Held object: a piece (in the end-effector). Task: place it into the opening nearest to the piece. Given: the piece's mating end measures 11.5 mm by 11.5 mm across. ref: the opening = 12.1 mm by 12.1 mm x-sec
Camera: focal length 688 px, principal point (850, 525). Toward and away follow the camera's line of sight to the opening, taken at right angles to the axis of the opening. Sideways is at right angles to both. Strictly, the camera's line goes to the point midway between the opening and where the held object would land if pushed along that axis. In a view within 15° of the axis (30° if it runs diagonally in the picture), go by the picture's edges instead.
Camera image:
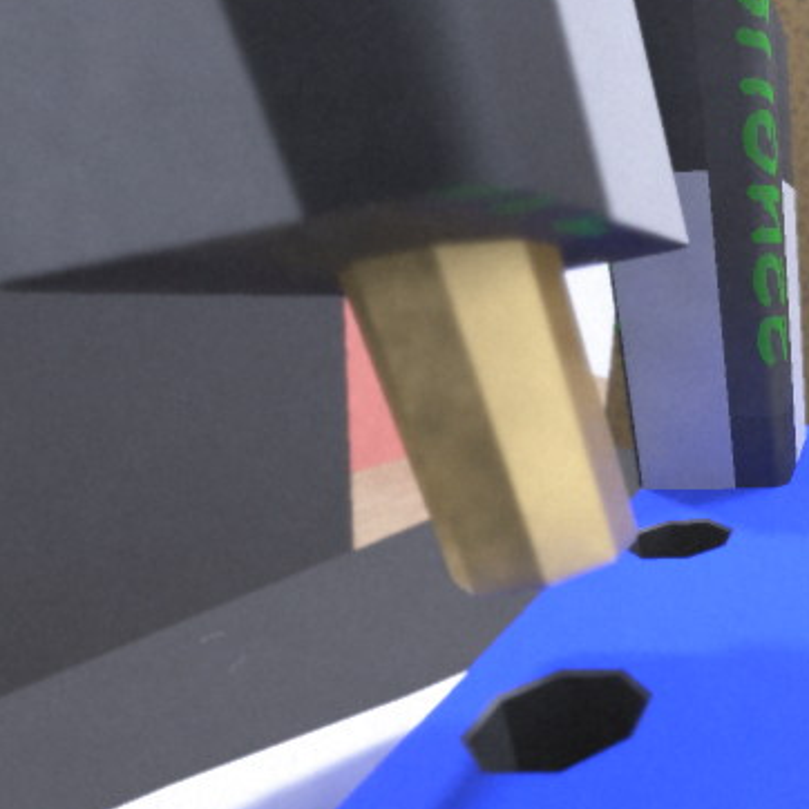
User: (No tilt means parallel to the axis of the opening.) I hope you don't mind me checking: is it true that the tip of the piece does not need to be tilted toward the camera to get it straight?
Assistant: Yes

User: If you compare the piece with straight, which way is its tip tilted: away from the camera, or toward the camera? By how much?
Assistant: Toward the camera, 7 degrees

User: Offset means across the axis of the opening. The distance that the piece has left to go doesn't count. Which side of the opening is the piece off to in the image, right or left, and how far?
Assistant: Right, 1.5 mm

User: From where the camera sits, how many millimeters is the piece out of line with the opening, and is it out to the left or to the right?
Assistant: 1.5 mm, to the right

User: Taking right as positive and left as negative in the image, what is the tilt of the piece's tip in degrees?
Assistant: 6°
